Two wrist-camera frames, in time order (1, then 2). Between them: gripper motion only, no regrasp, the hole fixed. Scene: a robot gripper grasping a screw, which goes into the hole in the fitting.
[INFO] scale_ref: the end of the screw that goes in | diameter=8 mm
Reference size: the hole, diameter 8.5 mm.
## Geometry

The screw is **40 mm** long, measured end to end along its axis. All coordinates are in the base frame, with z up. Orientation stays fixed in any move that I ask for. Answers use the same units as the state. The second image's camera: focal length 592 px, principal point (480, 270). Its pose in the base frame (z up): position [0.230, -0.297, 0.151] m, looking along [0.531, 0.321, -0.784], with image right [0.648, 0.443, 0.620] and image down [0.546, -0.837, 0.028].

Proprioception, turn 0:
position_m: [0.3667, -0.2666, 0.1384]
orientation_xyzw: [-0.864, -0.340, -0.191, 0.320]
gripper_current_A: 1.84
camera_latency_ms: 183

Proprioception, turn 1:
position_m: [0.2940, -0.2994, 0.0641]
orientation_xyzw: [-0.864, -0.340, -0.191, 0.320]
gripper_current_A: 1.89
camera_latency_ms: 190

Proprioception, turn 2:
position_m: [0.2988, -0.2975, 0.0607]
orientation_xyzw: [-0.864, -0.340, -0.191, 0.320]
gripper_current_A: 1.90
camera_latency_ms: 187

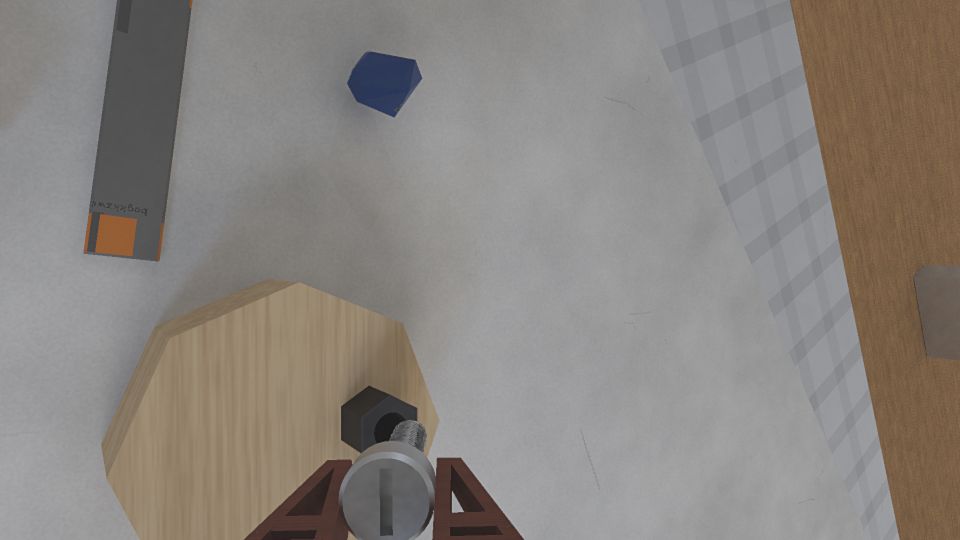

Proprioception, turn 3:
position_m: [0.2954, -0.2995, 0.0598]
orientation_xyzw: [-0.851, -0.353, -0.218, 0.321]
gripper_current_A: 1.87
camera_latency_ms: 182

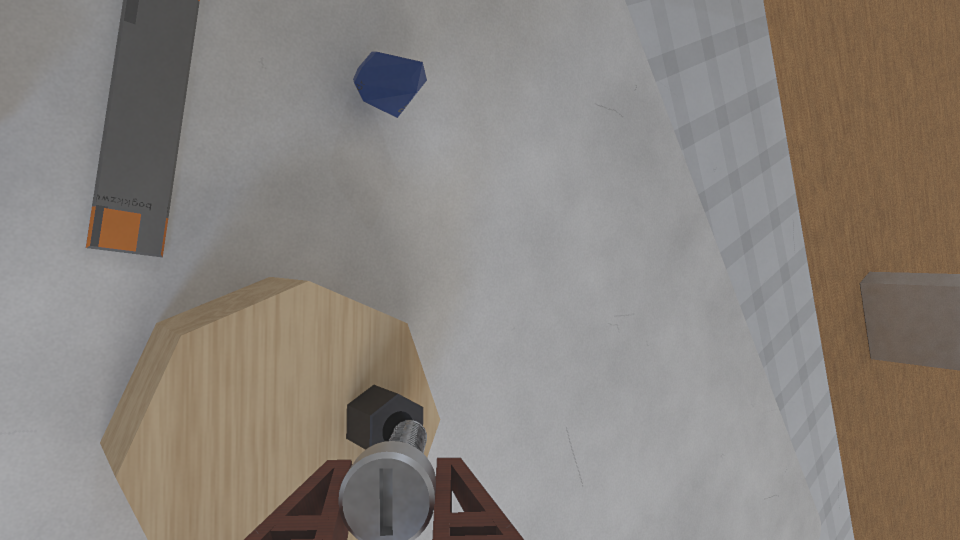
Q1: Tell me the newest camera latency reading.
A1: 182 ms
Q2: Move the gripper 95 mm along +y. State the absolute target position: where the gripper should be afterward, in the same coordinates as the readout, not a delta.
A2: [0.2954, -0.2045, 0.0598]
